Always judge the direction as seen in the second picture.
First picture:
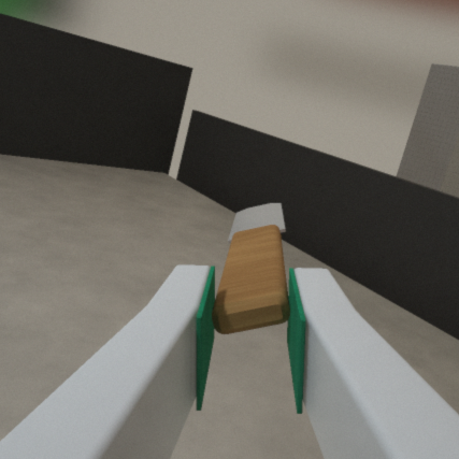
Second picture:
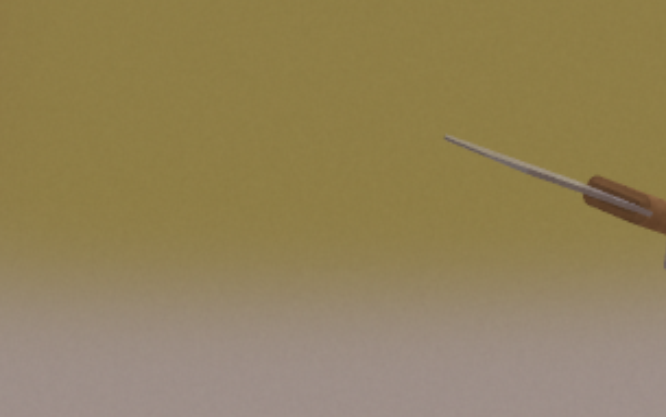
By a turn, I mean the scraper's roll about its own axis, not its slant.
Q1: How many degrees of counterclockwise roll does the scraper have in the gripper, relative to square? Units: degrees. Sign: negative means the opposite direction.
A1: -14.0

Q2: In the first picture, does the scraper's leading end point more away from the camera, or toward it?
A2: away
